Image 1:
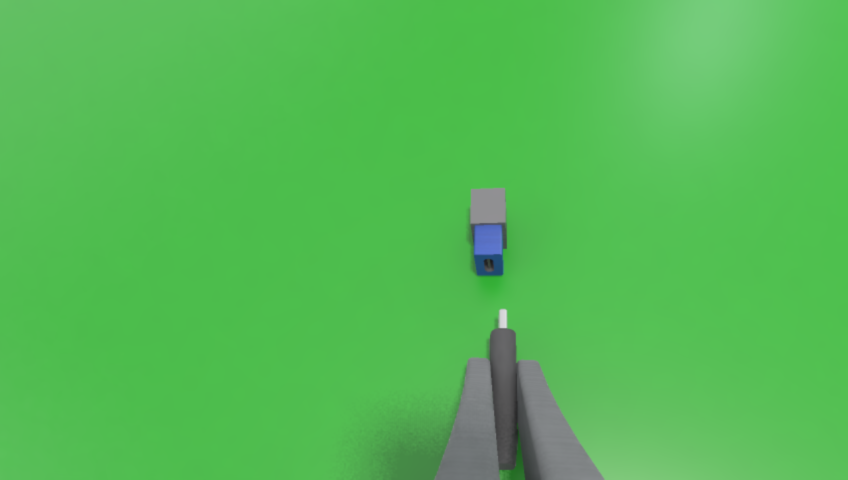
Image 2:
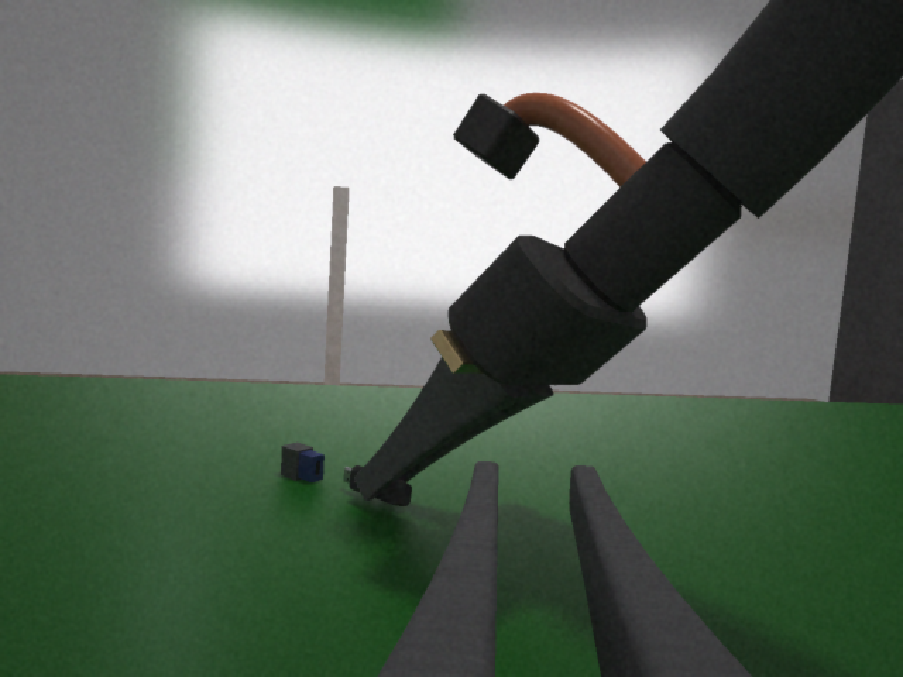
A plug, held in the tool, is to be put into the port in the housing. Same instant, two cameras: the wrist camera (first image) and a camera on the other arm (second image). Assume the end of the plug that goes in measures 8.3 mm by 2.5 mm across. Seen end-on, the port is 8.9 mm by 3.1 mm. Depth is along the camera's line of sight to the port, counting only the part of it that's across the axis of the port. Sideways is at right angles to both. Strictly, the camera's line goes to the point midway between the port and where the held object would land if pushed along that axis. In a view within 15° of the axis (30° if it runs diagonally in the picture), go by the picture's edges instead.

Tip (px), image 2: (345,474)
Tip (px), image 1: (502,314)
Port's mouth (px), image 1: (489,265)
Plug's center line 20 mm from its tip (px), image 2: (372,483)
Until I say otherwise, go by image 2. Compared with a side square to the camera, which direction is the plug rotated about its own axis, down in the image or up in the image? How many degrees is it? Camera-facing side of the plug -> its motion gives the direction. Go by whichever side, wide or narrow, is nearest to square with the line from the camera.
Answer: Can't tell exactly from this view: somewhere between 3 degrees down and 35 degrees down. A closer look or another angle would help.
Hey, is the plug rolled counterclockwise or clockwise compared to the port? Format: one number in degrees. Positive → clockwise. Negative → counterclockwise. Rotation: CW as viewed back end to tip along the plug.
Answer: +6
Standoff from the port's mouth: 17.1 mm
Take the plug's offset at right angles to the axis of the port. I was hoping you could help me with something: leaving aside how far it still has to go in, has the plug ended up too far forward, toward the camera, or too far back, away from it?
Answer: back
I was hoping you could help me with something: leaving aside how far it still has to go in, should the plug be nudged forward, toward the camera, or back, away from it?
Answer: forward
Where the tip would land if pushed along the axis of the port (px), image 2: (323,466)
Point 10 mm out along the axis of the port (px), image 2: (330,472)
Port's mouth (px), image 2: (317,468)
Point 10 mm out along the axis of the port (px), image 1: (488,293)
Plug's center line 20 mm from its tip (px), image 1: (502,378)
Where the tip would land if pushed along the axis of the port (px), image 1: (502,264)
